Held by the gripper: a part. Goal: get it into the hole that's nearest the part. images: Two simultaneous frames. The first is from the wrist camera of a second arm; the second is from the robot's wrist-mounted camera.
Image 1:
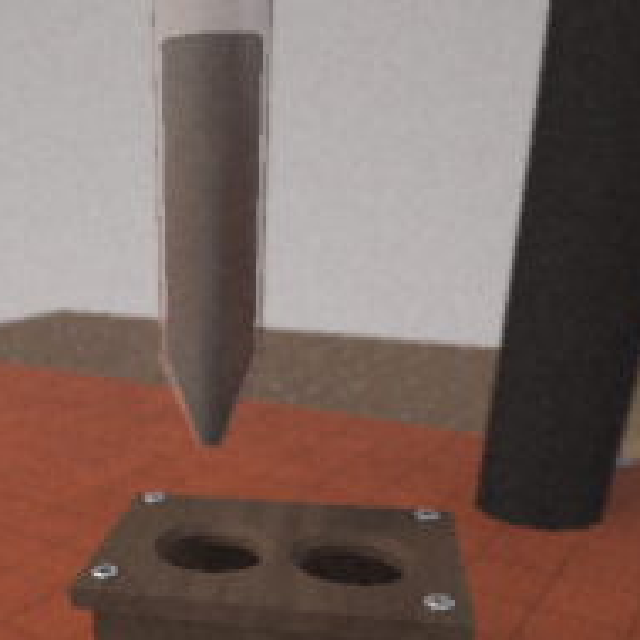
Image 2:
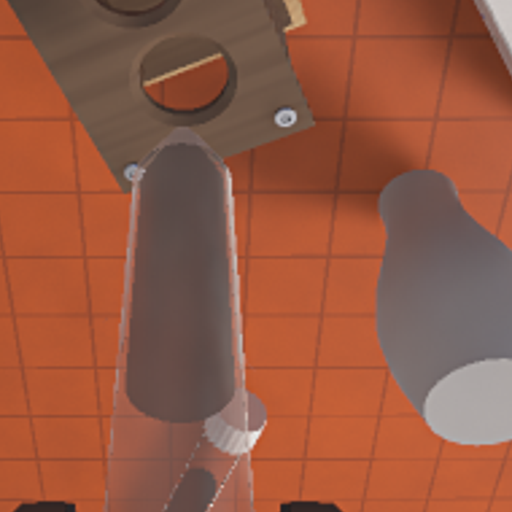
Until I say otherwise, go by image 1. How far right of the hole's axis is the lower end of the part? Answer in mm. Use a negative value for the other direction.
-0.7
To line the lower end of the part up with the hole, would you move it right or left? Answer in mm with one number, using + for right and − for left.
+0.7
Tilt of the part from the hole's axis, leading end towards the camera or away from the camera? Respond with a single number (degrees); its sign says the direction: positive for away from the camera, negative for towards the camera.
0
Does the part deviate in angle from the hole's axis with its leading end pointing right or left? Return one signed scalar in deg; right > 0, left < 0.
0
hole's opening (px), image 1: (213, 545)
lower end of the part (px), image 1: (210, 445)
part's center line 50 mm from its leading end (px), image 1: (211, 156)
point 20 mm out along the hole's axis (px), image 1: (213, 452)
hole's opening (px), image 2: (183, 81)
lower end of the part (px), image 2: (182, 135)
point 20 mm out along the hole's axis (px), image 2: (183, 128)
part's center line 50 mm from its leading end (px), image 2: (181, 307)
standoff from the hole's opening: 21.2 mm
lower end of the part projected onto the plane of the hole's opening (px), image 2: (183, 84)
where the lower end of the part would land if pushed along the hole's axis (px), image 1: (210, 544)
